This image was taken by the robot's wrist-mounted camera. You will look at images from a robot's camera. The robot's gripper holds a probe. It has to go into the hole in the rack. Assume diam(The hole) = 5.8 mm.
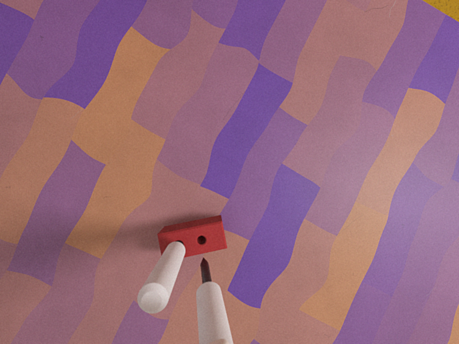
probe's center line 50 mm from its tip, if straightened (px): x=197, y=310
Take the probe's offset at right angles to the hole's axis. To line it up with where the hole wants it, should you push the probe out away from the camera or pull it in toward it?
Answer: Pull in
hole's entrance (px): x=201, y=240
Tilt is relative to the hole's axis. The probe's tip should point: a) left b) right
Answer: b
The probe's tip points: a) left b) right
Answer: a
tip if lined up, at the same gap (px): x=200, y=247
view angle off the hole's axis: 17.1°
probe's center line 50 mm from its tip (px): x=213, y=328
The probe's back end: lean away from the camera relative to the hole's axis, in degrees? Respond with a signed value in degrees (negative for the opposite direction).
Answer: 7.5
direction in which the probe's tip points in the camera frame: [-0.19, -0.14, 0.97]
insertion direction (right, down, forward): [-0.07, 0.00, 1.00]
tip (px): x=203, y=258
